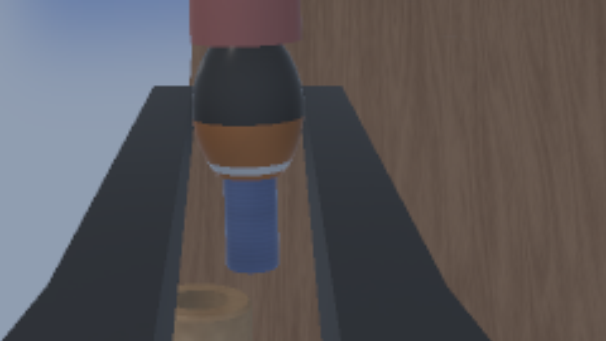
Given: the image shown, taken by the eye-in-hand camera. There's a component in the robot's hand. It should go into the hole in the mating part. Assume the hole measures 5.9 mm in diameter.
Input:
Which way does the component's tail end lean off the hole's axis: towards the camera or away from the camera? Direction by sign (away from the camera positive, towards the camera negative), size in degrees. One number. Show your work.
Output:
If it were straight, the component would be seen about 73° from end-on
It's seen about 73° from end-on
Its tail end leans 73 - 73 = 0°
So: 0
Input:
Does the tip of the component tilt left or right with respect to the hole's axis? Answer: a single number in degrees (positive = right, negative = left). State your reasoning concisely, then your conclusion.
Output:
Tip at (252, 265)
20 mm back along its center line: (247, 78)
If it were straight, that would be at (253, 78)
The difference has a component of 6.4 px left
At about 9.49 px/mm, that's 6.4 / 9.49 = 0.7 mm
Its tail end leans asin(0.7 / 20) = 2° that way, so its tip points right
So: 2
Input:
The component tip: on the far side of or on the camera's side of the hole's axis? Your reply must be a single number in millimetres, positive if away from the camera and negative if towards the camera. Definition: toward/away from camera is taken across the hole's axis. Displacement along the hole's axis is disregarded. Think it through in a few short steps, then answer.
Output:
Tip at (252, 265), hole at (198, 299)
Gap along the axis ≈ 0.2 mm
Pushed straight in, it lands at (252, 267)
Its miss has a component of 31.5 px away from the camera
Scale that way ≈ 3.09 px/mm
Offset = 31.5 / 3.09 = 10.2 mm
So: 10.2
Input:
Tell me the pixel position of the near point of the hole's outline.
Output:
(198, 309)
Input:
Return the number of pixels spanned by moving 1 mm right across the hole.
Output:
10.3
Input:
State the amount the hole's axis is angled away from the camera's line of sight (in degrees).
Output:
71
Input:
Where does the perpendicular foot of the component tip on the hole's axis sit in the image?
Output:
(198, 297)
